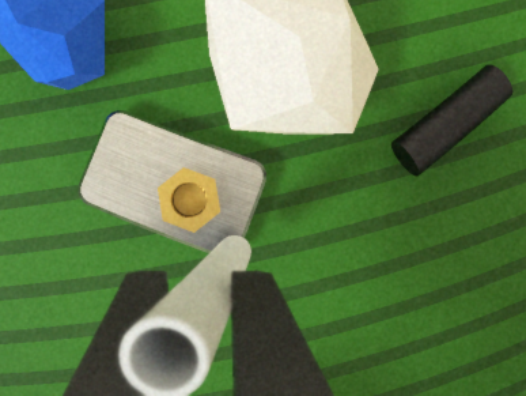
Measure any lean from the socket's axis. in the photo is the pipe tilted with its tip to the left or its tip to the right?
right
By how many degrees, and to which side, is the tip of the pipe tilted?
6° to the right
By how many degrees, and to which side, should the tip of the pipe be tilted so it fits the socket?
6° to the left
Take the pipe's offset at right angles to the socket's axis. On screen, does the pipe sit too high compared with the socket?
No
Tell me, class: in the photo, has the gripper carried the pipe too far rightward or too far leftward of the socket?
It has carried it too far rightward.
